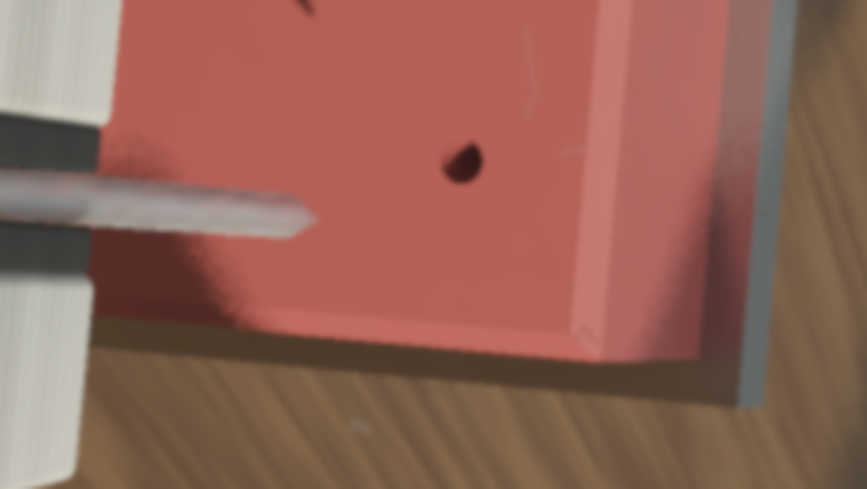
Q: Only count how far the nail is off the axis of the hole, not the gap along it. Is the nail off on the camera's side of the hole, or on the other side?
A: the other side
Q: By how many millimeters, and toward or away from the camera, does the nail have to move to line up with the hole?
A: 2.3 mm toward the camera.
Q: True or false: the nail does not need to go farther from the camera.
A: True
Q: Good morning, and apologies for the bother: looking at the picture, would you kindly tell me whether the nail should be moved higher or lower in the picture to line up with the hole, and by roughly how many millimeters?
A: Higher, by 3.9 mm
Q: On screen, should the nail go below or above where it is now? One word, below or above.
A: above
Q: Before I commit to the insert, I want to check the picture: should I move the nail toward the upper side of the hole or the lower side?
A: Move it toward the upper side in the picture.
